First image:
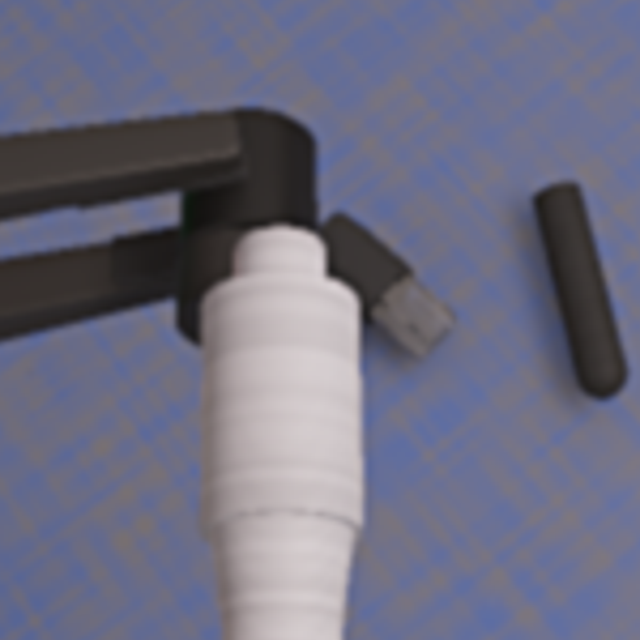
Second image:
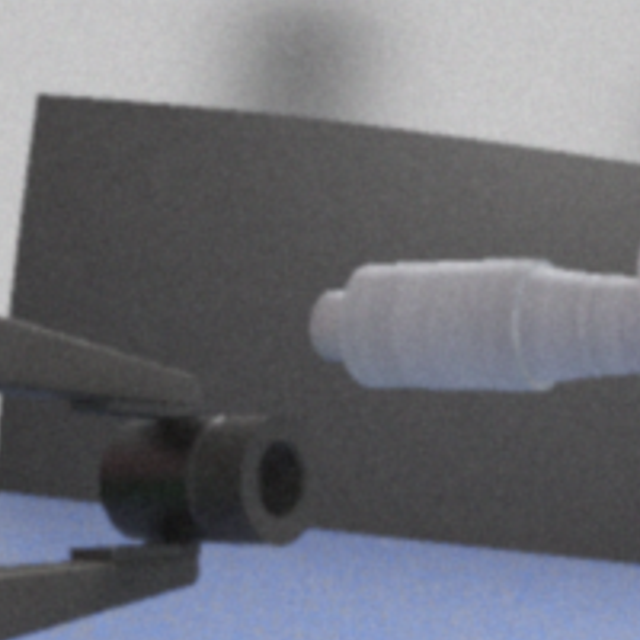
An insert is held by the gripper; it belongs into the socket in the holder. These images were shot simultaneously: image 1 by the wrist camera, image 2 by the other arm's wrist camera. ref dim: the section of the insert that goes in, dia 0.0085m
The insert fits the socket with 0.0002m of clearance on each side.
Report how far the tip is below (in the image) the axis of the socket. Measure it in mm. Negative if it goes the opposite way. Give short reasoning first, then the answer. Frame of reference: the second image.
Tip at [330, 327], socket at [282, 480]
Gap along the axis ≈ 2.2 mm
Pushed straight in, it lands at [315, 328]
Its miss has a component of 150.9 px up in the image
Scale that way ≈ 8.27 px/mm
Offset = 150.9 / 8.27 = 18.2 mm
=> -18.2
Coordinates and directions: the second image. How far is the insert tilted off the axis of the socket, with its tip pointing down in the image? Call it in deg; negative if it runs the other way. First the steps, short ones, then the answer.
Tip at [330, 327]
30 mm back along its center line: [553, 325]
If it were straight, that would be at [554, 309]
The difference has a component of 16.0 px down in the image
At about 9.01 px/mm, that's 16.0 / 9.01 = 1.8 mm
Its rear end leans asin(1.8 / 30) = 3° that way, so its tip points up in the image
=> -3
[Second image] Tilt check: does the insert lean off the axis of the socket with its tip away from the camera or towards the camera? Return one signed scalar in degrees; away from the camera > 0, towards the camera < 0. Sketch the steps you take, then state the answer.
Tip at [330, 327]
30 mm back along its center line: [553, 325]
If it were straight, that would be at [554, 309]
The difference has a component of 1.2 px towards the camera
At about 3.66 px/mm, that's 1.2 / 3.66 = 0.3 mm
Its rear end leans asin(0.3 / 30) = 1° that way, so its tip points away from the camera
=> 1
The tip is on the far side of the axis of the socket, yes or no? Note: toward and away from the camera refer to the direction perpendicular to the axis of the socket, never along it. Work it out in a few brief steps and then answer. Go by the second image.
The second image: tip at [330, 327], socket at [282, 480]
The first image: tip at [280, 248], socket at [247, 324]
Let g be the gap along the axis, d the offset away from the second image's camera, and s the offset downward in the second image
s ≈ -18.2 mm
In the second image it looks 5.8 mm out along the axis: 0.8 g + 0.59 d + 0.05 s = 5.8
In the first image it looks 3.0 mm across the axis (right is positive): 0.96 d + 0.27 s = 3.0
Solving: g = 2.3 mm, d = 8.2 mm
=> yes
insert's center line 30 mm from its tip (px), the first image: [281, 549]
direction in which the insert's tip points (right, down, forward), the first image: [0.00, -0.83, 0.56]
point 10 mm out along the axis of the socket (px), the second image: [352, 480]
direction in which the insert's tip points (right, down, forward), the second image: [-0.86, -0.06, 0.51]
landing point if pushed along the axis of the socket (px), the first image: [280, 229]
